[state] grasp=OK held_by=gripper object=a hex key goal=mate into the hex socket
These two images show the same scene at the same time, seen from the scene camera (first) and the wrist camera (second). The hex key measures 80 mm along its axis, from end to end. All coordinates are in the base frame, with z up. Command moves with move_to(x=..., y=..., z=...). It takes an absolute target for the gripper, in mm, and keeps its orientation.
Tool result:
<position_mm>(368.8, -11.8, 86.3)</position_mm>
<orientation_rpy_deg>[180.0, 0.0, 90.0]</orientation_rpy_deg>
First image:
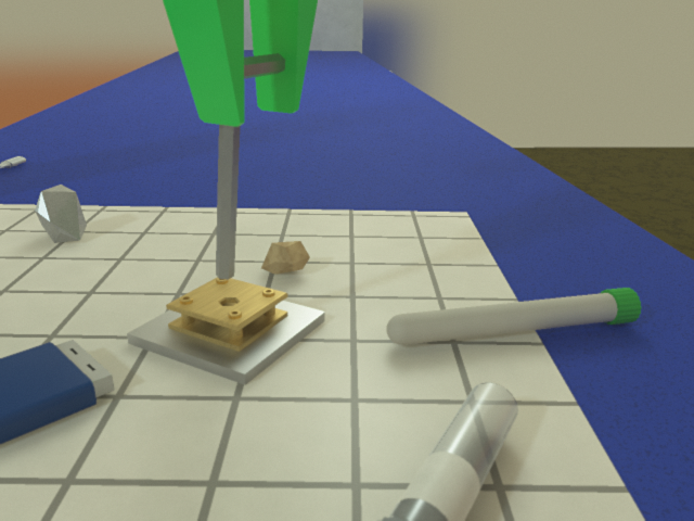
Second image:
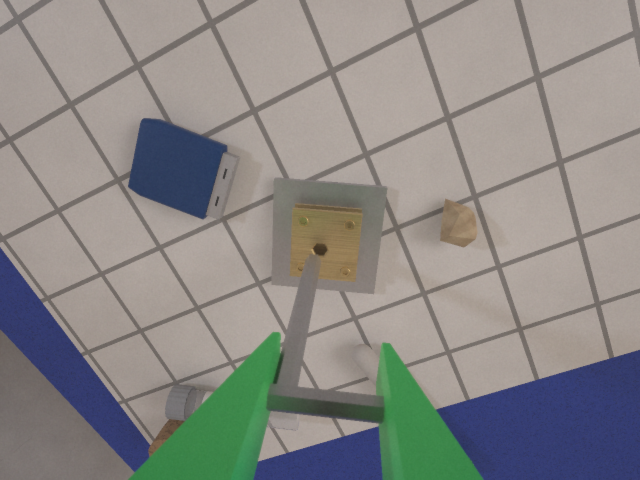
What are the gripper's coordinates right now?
(368.8, -11.8, 86.3)
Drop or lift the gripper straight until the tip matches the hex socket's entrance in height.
move_to(x=368.8, y=-11.8, z=74.6)
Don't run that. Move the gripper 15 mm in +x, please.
move_to(x=383.8, y=-11.8, z=86.3)
